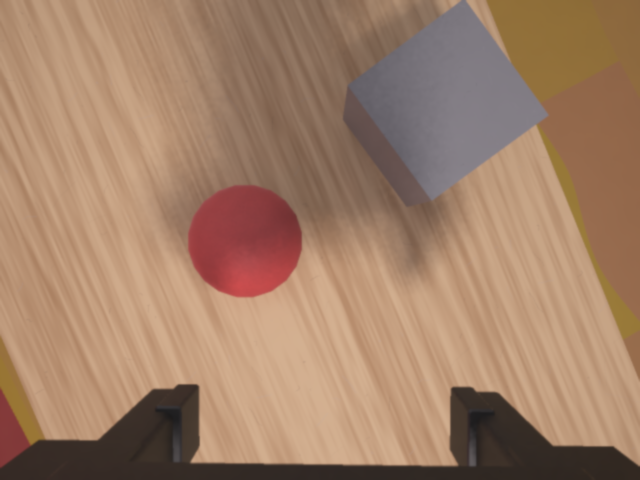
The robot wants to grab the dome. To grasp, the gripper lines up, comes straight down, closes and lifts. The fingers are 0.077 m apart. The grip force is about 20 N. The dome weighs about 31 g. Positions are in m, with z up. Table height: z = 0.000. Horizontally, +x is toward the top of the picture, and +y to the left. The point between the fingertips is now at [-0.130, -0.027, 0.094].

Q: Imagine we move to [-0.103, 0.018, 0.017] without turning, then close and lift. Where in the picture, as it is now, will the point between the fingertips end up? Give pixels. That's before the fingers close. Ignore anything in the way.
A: [231, 293]

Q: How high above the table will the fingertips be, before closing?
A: 0.017 m

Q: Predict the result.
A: It slips out as the fingers close.
